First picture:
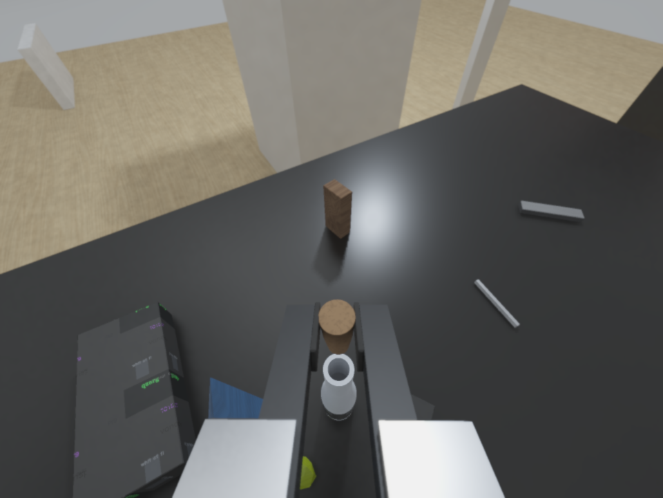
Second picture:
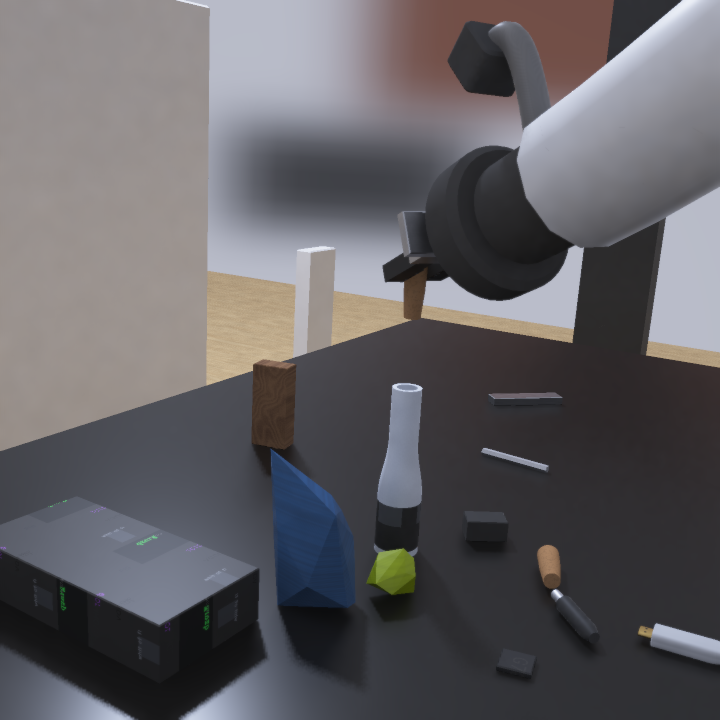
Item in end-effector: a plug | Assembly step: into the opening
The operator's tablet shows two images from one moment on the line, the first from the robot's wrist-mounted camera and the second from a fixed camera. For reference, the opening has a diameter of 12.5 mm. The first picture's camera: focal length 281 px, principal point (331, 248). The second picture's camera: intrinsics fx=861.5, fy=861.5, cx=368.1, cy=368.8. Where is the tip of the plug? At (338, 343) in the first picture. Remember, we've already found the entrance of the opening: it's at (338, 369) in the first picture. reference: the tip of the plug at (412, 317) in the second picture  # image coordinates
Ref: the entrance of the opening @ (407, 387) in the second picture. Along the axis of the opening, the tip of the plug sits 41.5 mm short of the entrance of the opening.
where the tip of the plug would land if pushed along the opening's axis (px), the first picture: (338, 369)
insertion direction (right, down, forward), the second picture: [-0.06, 0.96, 0.26]
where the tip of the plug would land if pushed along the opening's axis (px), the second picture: (407, 387)

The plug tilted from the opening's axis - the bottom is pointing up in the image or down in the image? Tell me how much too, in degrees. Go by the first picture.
up, 3 degrees
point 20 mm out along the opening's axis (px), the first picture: (338, 358)
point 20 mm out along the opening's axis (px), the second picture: (409, 354)
